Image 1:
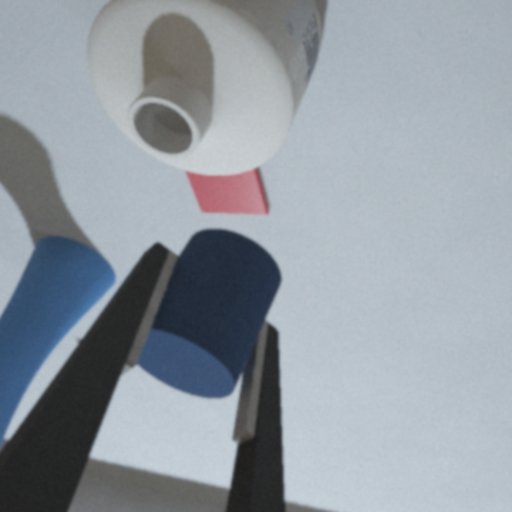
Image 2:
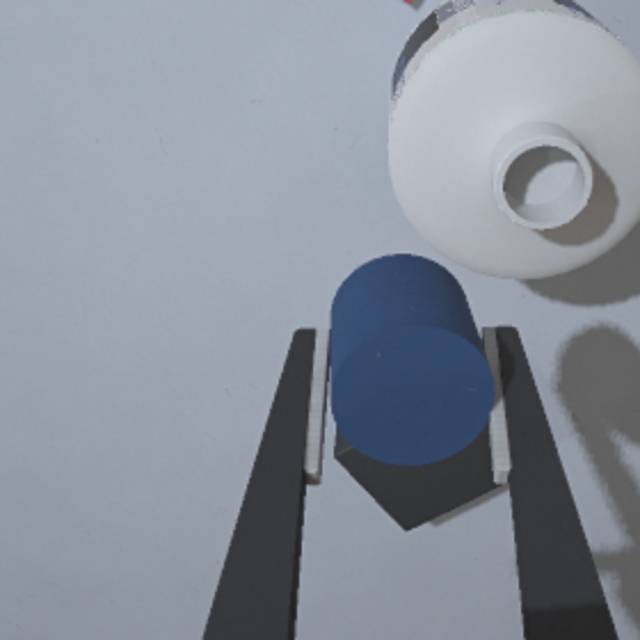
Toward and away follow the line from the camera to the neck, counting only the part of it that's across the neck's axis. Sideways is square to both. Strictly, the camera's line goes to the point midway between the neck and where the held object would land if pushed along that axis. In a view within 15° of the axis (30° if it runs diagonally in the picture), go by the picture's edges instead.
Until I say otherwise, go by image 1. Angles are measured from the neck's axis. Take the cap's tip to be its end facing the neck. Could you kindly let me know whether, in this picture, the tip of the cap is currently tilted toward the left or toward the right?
The tip is tilted toward the right.

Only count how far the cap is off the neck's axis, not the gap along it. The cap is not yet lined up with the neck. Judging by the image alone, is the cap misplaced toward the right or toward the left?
Toward the right

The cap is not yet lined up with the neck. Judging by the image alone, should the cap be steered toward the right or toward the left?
Toward the left
